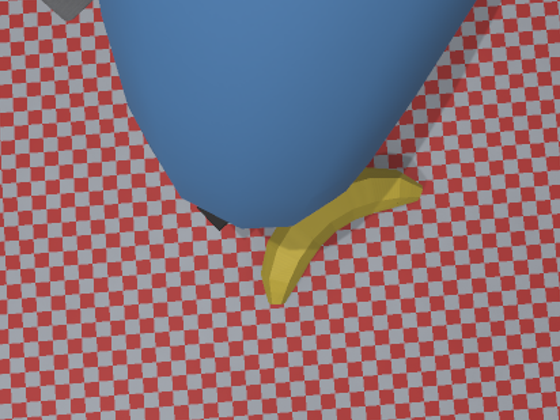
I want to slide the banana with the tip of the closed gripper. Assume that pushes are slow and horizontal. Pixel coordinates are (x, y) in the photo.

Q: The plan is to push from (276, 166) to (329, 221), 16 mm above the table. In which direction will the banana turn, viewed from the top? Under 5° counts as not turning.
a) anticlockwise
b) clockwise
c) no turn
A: c
